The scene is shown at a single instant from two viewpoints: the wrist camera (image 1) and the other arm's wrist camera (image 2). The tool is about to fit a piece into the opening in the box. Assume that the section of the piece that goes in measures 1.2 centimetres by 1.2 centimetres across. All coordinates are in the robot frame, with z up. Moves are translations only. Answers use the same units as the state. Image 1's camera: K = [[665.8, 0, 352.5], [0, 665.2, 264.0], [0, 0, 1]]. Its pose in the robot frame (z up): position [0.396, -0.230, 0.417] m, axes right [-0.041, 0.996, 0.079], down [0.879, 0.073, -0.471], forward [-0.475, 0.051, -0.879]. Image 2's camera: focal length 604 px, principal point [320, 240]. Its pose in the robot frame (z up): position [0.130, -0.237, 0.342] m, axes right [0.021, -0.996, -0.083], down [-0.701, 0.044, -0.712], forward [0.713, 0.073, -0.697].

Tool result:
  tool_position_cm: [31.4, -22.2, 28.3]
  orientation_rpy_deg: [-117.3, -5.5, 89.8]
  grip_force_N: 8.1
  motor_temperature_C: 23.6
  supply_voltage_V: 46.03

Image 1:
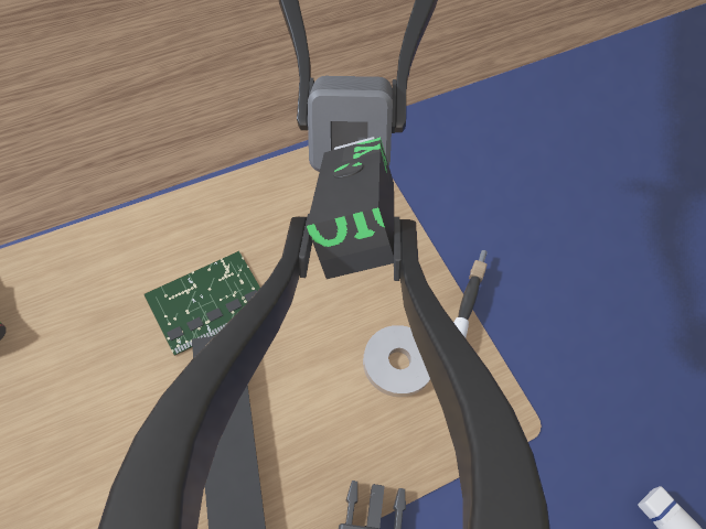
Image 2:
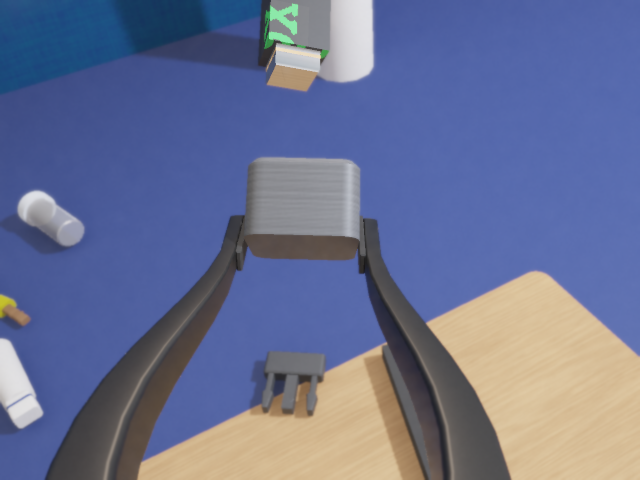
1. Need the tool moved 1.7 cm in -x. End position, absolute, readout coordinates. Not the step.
[29.7, -22.2, 28.3]
